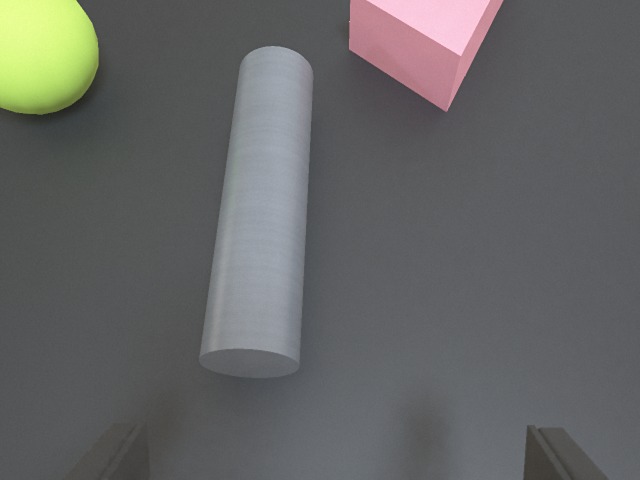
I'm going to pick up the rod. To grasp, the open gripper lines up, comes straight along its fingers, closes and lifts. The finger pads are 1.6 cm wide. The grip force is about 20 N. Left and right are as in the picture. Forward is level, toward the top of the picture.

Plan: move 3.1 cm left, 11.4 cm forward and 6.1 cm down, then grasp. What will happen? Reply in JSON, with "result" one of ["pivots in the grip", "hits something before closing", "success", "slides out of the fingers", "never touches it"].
{"result": "success"}
